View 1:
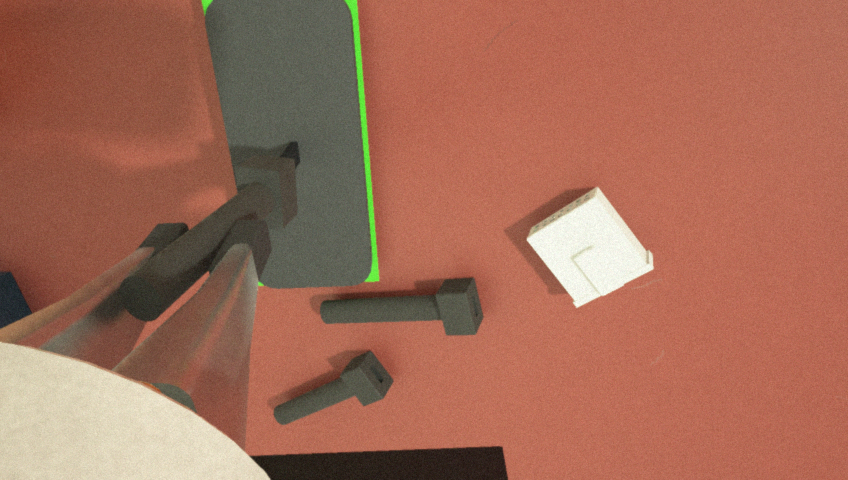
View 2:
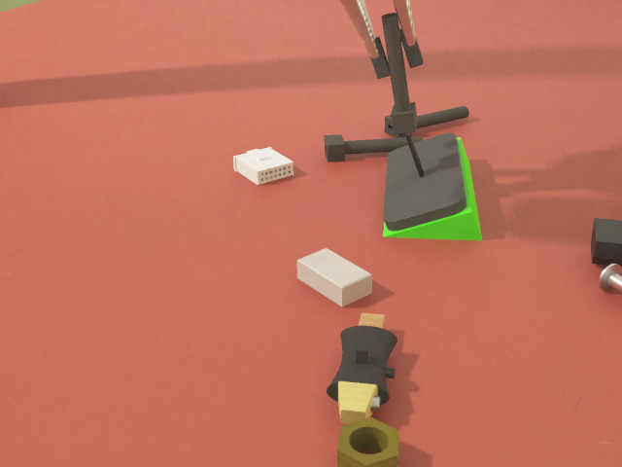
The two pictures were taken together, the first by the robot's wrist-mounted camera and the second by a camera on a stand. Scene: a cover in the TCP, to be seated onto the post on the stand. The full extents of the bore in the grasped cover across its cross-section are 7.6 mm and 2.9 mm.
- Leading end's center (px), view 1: (276, 185)
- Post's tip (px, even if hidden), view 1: (278, 176)
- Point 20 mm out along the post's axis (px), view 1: (260, 203)
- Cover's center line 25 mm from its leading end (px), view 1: (232, 221)
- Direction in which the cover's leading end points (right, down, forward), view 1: [0.16, -0.43, 0.89]
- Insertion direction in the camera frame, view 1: [-0.02, -0.43, 0.90]
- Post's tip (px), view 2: (407, 134)
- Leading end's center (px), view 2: (405, 127)
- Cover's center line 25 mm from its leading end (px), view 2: (399, 82)
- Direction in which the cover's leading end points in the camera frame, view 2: [0.19, 0.87, 0.45]
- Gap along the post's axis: 3.4 mm
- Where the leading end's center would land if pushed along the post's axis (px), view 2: (407, 133)
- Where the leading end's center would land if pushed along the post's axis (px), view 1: (278, 181)
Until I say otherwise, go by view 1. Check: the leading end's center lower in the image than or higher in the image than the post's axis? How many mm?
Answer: 1.2 mm lower
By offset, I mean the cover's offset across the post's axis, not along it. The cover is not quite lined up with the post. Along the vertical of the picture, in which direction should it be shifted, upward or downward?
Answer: Upward
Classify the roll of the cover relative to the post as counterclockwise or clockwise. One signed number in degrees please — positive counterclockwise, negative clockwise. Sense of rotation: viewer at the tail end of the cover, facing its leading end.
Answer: -5
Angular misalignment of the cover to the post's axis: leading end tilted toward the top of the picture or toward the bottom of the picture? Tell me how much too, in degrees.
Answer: 0 degrees
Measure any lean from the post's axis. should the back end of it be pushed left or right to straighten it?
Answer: right
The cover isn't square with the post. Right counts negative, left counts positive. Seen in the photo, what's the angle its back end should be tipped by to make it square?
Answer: -10°
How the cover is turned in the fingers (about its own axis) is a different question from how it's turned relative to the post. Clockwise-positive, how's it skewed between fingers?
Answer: +5°
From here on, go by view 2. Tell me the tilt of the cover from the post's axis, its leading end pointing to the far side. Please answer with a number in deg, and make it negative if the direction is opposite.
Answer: 1
